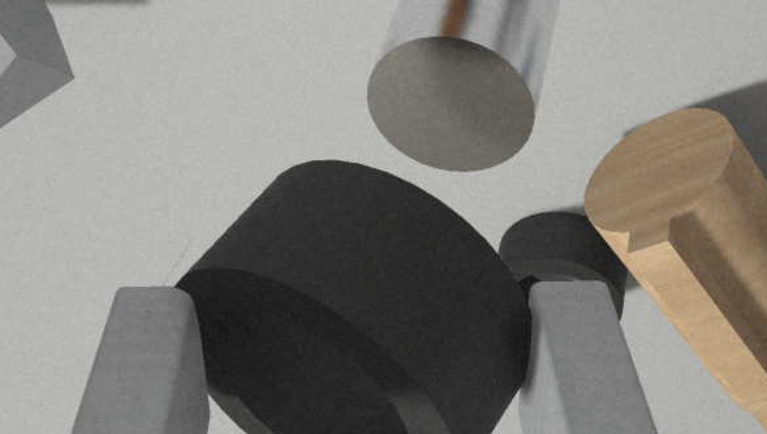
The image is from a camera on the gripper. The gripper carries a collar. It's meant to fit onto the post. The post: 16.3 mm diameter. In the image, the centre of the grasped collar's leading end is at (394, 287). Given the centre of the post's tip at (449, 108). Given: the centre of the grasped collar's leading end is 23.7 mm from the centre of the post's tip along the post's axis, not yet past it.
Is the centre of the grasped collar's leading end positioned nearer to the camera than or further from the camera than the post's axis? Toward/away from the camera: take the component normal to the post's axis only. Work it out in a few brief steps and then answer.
Leading end at (394, 287), post at (449, 108)
Gap along the axis ≈ 23.7 mm
Pushed straight on, it lands at (450, 99)
Its miss has a component of 8.1 px nearer to the camera
Scale that way ≈ 8.13 px/mm
Offset = 8.1 / 8.13 = 1.0 mm
Answer: nearer

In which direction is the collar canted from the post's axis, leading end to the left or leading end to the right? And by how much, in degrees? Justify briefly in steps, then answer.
Leading end at (394, 287)
10 mm back along its center line: (326, 374)
If it were straight, that would be at (364, 387)
The difference has a component of 40.1 px to the left
At about 13.27 px/mm, that's 40.1 / 13.27 = 3.0 mm
Its back end leans asin(3.0 / 10) = 17° that way, so its leading end points to the right
Answer: 17° right

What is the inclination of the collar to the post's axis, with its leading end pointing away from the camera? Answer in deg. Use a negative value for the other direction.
-3
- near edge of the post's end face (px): (469, 41)
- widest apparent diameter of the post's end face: 171 px
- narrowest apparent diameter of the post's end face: 131 px
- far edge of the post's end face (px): (432, 167)
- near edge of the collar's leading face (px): (421, 185)
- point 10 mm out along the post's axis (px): (428, 180)
